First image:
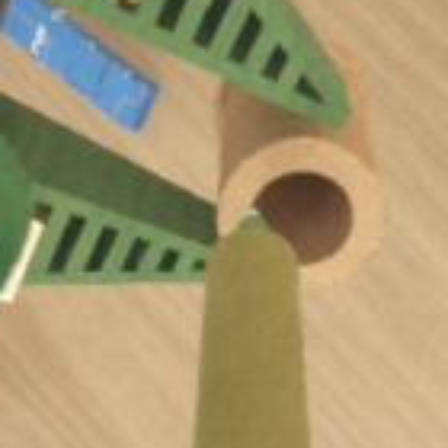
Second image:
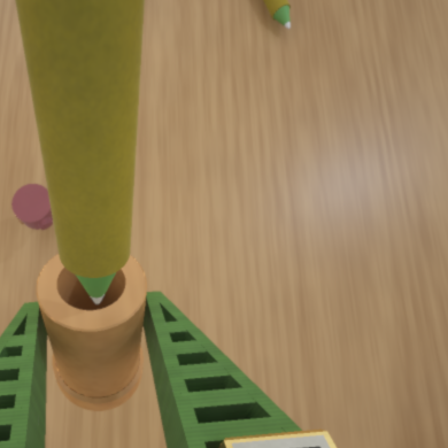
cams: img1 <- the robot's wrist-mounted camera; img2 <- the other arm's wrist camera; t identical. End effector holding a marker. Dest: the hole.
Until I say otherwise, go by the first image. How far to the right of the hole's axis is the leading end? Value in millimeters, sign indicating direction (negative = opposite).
-7.9
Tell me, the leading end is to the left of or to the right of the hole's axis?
left
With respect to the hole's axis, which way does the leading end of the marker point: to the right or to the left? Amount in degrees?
right, 0.4 degrees
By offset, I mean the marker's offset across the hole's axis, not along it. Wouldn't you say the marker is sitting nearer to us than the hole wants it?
Yes
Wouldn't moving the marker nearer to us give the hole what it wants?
No
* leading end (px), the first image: [252, 212]
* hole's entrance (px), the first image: [301, 220]
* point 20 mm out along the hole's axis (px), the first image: [307, 286]
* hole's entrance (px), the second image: [91, 281]
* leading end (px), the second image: [97, 301]
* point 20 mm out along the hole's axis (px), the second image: [85, 221]
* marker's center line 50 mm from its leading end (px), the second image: [83, 51]
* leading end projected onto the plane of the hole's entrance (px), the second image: [97, 309]
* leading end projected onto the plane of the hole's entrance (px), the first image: [252, 203]
